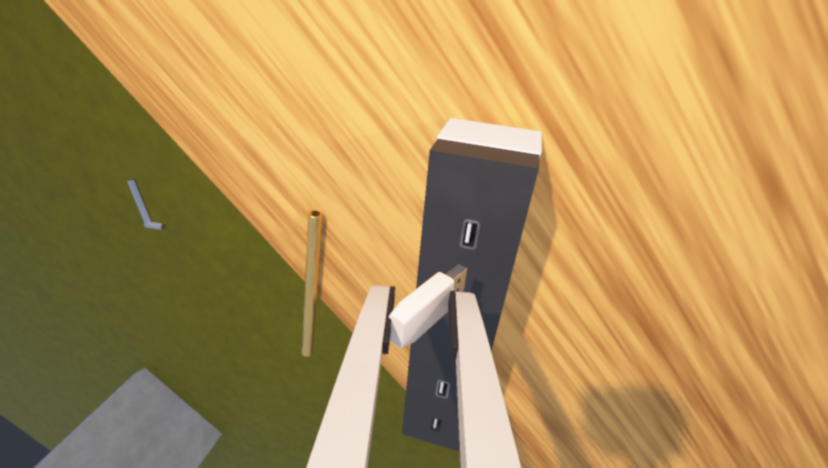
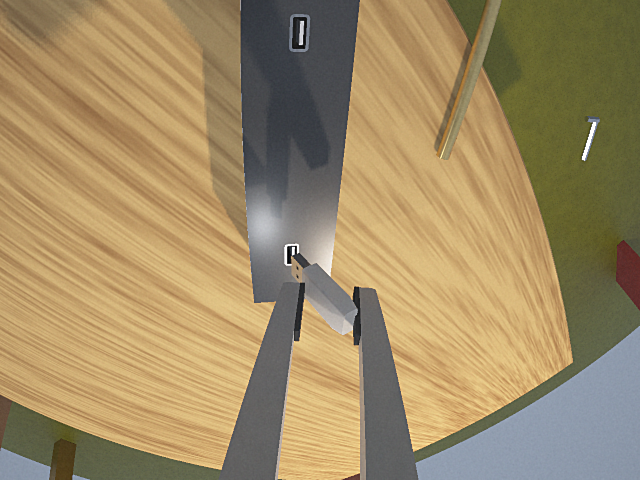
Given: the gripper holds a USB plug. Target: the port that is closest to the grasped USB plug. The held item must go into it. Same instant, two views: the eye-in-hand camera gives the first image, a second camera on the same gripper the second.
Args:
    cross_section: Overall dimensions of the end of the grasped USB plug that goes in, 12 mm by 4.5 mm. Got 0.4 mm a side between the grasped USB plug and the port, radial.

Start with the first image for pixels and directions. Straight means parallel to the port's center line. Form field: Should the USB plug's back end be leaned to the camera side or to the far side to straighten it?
The back end should be leaned 4.3° to the camera side.
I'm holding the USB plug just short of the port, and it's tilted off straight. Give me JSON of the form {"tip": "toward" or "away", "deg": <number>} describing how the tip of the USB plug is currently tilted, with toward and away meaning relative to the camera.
{"tip": "toward", "deg": 4.3}
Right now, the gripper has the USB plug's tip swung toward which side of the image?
Right
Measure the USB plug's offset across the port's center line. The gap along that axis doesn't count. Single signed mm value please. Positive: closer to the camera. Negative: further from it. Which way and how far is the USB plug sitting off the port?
-10.4
